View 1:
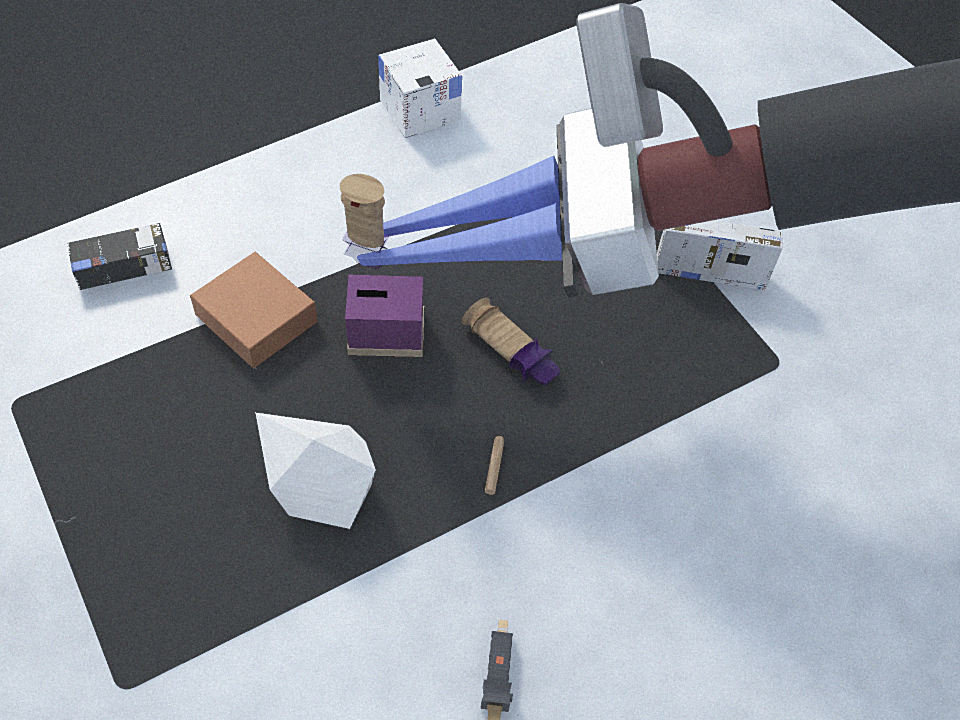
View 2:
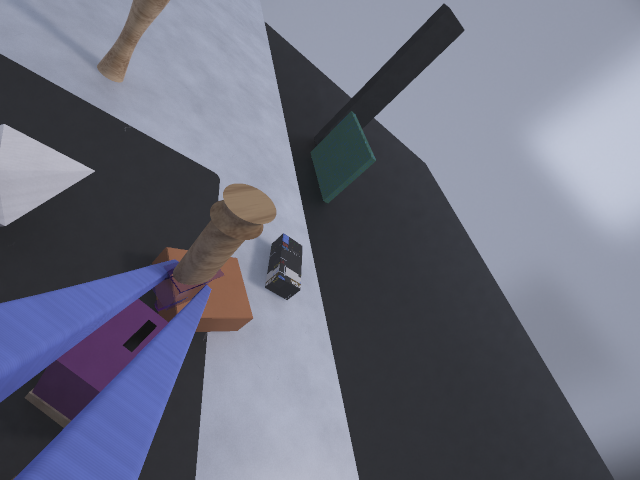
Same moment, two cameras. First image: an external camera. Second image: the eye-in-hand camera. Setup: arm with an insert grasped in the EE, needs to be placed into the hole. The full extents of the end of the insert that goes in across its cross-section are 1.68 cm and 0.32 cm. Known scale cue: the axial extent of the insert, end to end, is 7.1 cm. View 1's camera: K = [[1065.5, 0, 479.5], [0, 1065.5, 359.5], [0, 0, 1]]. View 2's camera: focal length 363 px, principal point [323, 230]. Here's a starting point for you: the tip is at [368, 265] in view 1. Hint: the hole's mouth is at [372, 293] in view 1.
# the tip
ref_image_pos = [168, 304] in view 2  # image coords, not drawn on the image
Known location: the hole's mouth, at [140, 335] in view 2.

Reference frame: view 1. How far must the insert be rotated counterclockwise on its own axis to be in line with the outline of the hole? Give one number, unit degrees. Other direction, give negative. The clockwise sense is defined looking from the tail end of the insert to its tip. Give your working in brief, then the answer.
Across its tip, its midline runs from [358, 262] to [377, 268]
Matched to the hole, that would run from [357, 265] to [378, 265]
So it's rolled about 20° clockwise
Final answer: 20
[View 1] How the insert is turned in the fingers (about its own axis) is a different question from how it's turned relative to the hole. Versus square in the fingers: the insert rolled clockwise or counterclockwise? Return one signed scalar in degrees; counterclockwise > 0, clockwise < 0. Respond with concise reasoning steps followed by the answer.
Across its tip, its midline runs from [358, 262] to [377, 268]
Square in the fingers, that would run from [357, 265] to [378, 265]
So it's rolled about 20° clockwise
Final answer: -20
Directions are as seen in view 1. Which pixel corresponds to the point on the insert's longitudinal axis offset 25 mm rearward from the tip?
[365, 240]
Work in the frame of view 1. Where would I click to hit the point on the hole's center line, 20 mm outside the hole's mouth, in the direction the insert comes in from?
[370, 275]
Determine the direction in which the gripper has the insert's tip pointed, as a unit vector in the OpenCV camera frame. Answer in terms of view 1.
[-0.04, 0.51, 0.86]
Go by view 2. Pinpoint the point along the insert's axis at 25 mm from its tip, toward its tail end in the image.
[193, 273]
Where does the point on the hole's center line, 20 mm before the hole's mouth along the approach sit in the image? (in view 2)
[157, 314]
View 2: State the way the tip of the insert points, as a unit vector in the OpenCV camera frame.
[-0.63, 0.62, 0.46]
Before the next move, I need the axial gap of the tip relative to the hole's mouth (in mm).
28.4
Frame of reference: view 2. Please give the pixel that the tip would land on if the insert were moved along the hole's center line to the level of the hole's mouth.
[143, 334]
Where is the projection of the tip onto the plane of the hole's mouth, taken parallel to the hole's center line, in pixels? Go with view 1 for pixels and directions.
[370, 292]
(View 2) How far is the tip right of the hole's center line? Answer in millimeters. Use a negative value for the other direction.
1.1
